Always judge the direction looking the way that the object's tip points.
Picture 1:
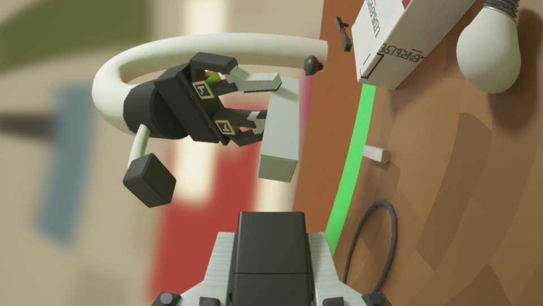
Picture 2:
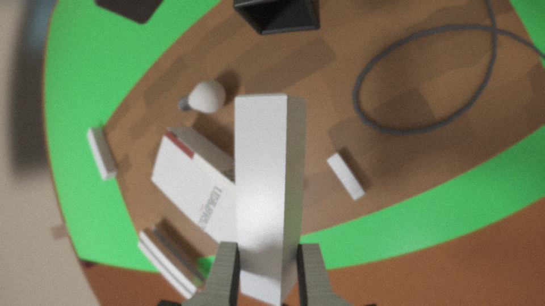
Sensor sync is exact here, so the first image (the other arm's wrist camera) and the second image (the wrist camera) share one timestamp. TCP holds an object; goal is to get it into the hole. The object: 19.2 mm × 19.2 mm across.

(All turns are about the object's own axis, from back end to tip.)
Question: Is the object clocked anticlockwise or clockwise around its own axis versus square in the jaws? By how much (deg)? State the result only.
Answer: 27 deg anticlockwise
